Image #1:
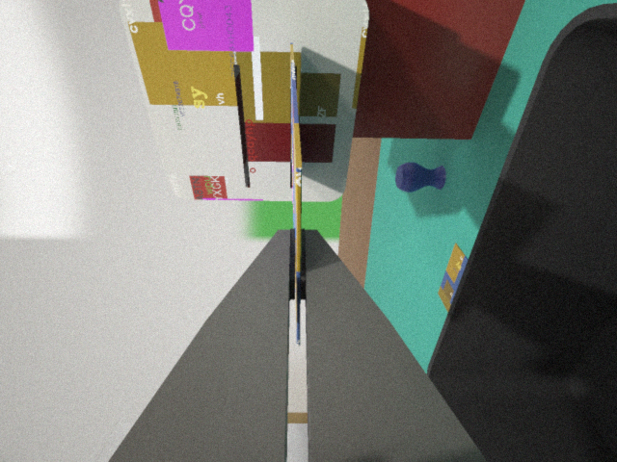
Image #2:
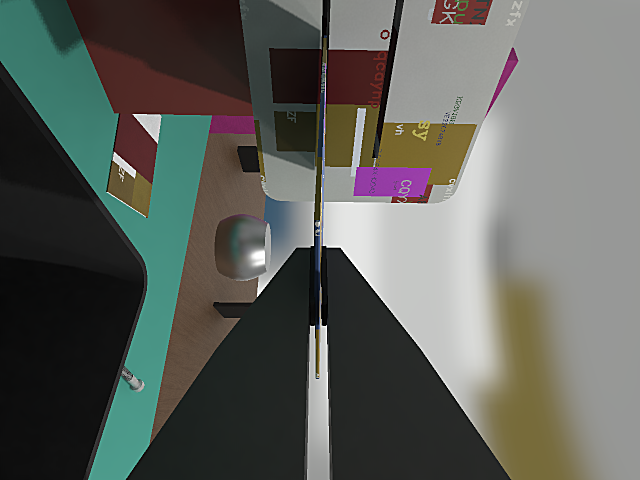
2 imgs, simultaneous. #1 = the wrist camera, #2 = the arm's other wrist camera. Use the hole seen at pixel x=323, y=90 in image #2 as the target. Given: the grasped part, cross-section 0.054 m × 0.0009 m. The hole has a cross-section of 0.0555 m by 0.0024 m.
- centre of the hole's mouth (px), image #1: (293, 134)
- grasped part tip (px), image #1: (292, 115)
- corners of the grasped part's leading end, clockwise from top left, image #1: (290, 46), (292, 46), (293, 169), (291, 169)
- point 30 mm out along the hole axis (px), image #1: (292, 169)
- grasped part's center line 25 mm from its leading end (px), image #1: (293, 144)
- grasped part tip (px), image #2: (324, 116)
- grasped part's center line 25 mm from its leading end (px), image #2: (323, 153)
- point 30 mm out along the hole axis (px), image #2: (324, 135)
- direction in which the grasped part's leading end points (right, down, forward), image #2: [0.03, -0.71, 0.70]
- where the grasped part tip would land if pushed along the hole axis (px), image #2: (324, 114)
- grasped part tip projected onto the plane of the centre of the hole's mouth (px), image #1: (292, 114)

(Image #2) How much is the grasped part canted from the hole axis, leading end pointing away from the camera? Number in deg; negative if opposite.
+1

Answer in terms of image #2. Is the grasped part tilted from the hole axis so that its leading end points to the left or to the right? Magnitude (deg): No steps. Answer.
1° right

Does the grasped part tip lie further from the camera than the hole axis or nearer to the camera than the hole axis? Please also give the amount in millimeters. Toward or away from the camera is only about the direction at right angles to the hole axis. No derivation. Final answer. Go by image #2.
9.0 mm further

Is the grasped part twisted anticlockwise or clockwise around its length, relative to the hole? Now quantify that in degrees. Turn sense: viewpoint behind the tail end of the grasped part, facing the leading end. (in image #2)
1° anticlockwise
